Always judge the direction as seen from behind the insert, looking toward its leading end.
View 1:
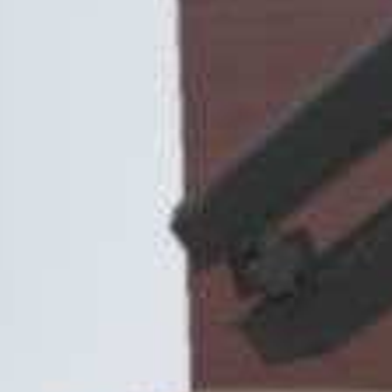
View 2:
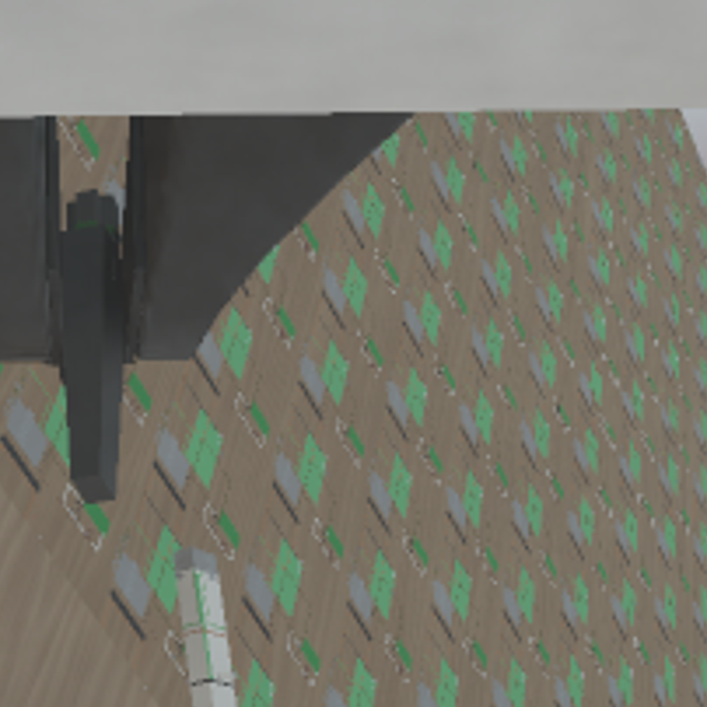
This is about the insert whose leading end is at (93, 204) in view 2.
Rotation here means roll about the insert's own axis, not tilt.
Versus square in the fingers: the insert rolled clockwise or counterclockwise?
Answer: counterclockwise
